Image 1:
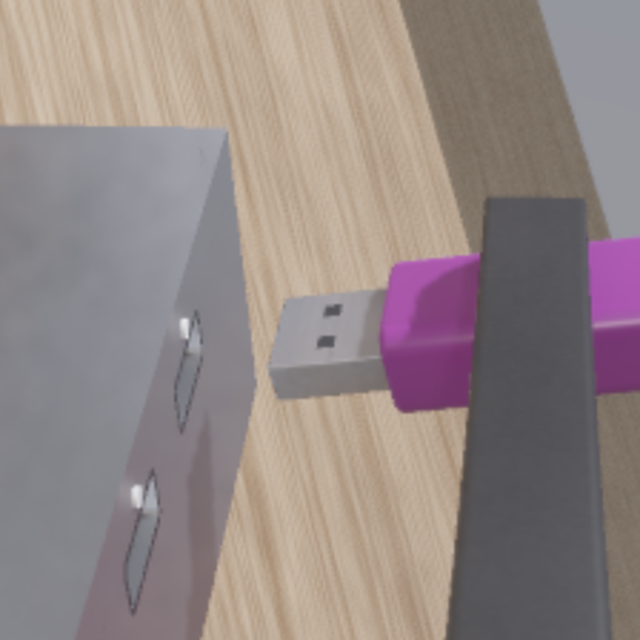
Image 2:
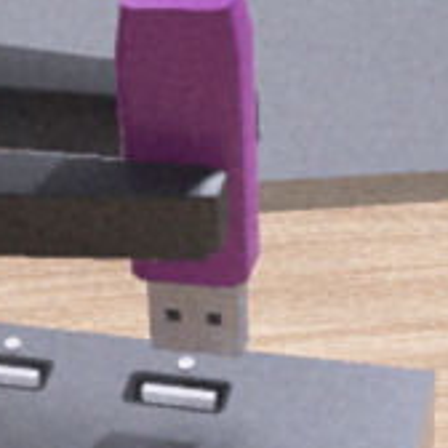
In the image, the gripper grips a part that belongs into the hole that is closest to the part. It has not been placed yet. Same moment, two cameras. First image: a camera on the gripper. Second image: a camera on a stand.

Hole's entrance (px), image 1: (189, 370)
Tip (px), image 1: (280, 348)
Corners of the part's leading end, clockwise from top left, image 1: (284, 297), (294, 331), (276, 402), (266, 367)
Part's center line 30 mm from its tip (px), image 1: (568, 320)
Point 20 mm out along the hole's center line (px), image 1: (385, 373)
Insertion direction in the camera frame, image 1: [-1.00, -0.02, 0.01]
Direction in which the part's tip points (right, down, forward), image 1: [-0.99, 0.09, 0.13]
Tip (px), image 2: (200, 344)
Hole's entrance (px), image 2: (176, 391)
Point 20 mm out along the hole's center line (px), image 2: (166, 278)
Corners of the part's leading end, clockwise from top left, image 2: (159, 331), (250, 339), (242, 358), (150, 350)
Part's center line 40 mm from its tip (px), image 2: (184, 62)
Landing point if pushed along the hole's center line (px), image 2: (203, 394)
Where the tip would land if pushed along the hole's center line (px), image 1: (194, 347)
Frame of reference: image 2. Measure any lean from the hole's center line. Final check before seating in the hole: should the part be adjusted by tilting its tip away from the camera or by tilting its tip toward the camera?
It should be adjusted by tilting its tip 9° away from the camera.
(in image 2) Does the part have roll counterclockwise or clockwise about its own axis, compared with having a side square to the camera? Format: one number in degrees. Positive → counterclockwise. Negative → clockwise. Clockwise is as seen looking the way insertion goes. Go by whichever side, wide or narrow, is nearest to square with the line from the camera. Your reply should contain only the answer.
-15
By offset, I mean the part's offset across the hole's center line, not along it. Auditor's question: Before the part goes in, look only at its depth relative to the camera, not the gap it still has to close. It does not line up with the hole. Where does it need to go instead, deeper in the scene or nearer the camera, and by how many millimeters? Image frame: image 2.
Deeper in the scene, 0.8 mm
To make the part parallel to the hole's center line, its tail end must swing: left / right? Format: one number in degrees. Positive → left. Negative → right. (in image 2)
1
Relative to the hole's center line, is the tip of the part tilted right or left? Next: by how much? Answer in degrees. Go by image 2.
Left, 1 degree
